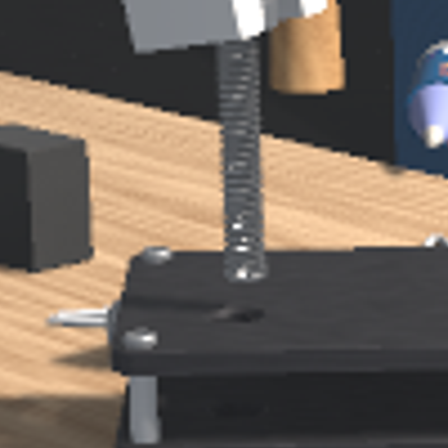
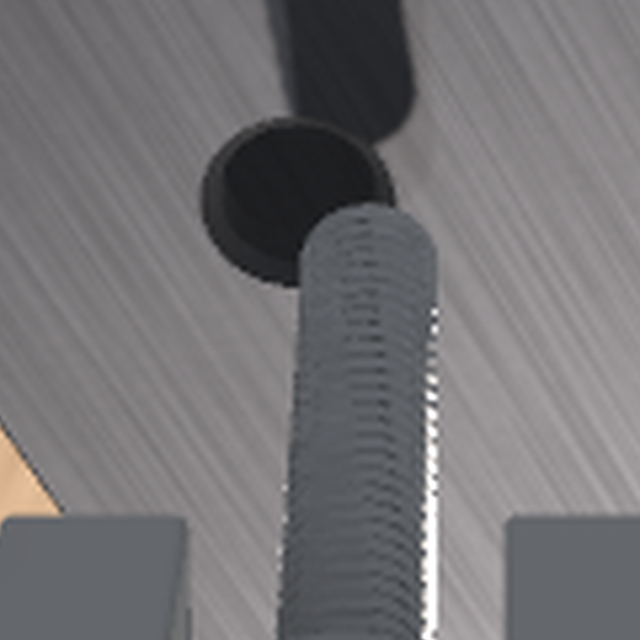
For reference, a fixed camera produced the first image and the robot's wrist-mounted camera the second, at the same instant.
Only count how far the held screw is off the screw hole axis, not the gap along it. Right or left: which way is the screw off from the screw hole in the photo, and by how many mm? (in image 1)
Right, 2.2 mm
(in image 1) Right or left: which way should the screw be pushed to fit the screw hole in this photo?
It should be pushed to the left.
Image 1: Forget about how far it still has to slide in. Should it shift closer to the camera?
Yes
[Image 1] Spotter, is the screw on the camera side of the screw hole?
No
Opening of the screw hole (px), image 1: (235, 315)
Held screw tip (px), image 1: (245, 276)
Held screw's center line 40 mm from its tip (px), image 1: (238, 63)
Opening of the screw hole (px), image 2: (298, 203)
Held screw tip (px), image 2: (370, 260)
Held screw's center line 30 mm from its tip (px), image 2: (357, 557)
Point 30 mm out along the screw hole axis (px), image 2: (277, 487)
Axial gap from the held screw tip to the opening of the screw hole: 6.4 mm
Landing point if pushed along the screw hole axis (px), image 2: (372, 204)
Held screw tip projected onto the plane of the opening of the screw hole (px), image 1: (246, 309)
